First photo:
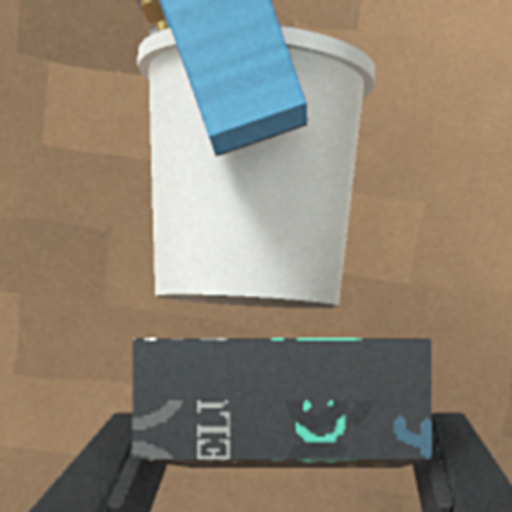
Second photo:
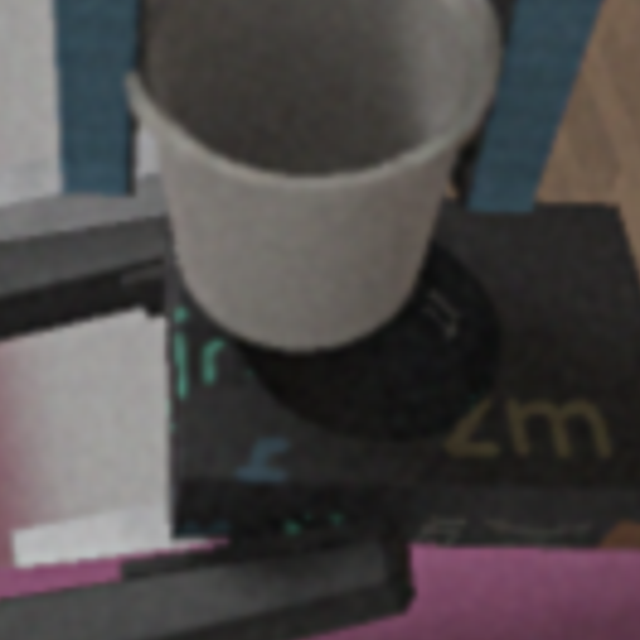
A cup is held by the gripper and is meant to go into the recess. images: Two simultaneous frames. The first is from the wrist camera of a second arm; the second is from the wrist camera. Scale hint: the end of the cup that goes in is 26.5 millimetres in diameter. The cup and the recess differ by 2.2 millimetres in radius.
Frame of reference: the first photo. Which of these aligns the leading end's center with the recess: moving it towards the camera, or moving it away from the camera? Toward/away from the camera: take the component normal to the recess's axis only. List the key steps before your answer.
The first photo: leading end at [247, 301], recess at [285, 360]
The second photo: leading end at [298, 244], recess at [367, 321]
Let g be the gap along the axis, d the offset away from the first photo's camera, and s the offset to the right in the first photo
s ≈ -5.6 mm
In the first photo it looks 8.5 mm out along the axis: 0.99 g - 0.14 d = 8.5
In the second photo it looks -10.0 mm across the axis (right is positive): 0.89 d + 0.45 s = -10.0
Solving: g = 7.4 mm, d = -8.4 mm
So: Away

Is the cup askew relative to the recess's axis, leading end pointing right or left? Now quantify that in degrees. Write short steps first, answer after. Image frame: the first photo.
Leading end at [247, 301]
20 mm back along its center line: [253, 160]
If it were straight, that would be at [248, 165]
The difference has a component of 6.1 px right
At about 6.93 px/mm, that's 6.1 / 6.93 = 0.9 mm
Its tail end leans asin(0.9 / 20) = 3° that way, so its leading end points left
So: Left, 3 degrees

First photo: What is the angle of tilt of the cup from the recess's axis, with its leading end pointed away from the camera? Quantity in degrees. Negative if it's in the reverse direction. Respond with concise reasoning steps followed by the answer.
Leading end at [247, 301]
20 mm back along its center line: [253, 160]
If it were straight, that would be at [248, 165]
The difference has a component of 6.8 px towards the camera
At about 2.4 px/mm, that's 6.8 / 2.4 = 2.8 mm
Its tail end leans asin(2.8 / 20) = 8° that way, so its leading end points away from the camera
So: 8
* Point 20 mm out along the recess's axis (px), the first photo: [285, 232]
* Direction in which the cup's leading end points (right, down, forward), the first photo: [-0.05, 0.99, 0.11]
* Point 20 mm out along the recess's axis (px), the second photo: [407, 213]
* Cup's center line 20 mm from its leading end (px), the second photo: [303, 131]
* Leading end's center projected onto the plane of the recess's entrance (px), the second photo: [287, 282]
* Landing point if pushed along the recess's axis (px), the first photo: [247, 352]

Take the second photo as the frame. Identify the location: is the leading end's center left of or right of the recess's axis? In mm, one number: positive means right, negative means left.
-9.9

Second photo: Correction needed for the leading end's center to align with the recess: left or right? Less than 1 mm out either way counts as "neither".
Right
